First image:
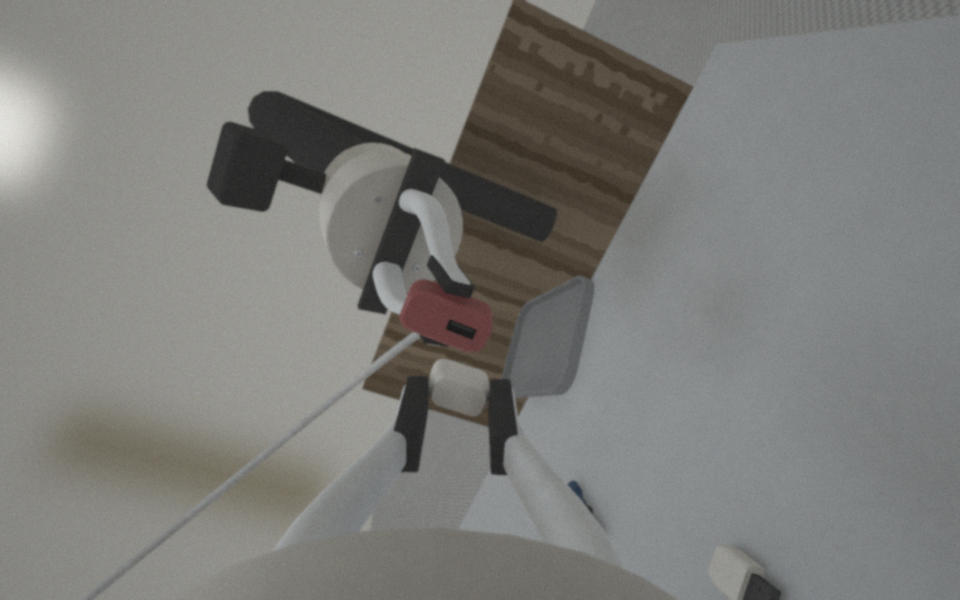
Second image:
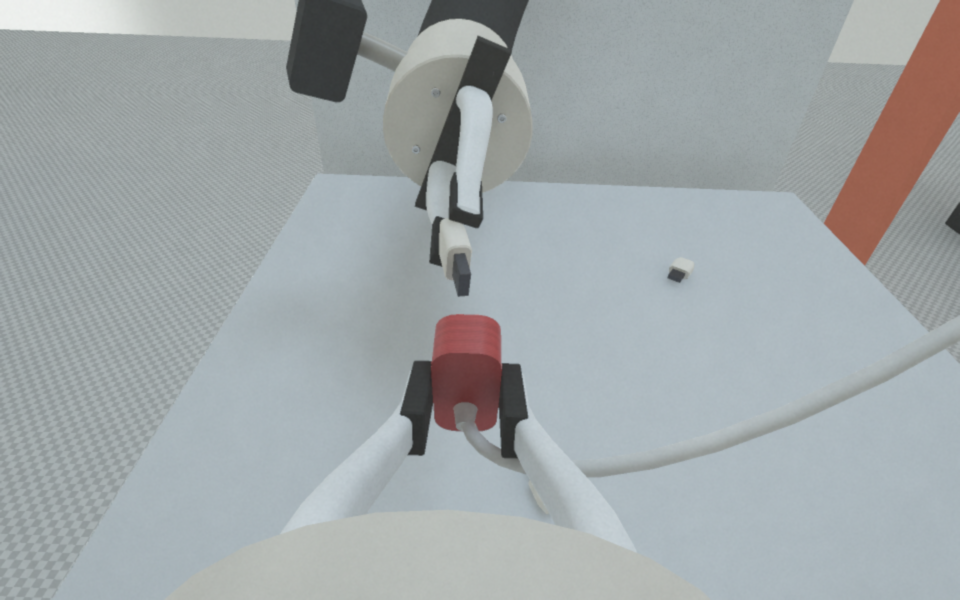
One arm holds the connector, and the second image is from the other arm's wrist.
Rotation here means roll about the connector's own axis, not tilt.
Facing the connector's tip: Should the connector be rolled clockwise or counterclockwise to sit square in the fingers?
Clockwise
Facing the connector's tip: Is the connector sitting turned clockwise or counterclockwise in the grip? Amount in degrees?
Counterclockwise, 17 deg
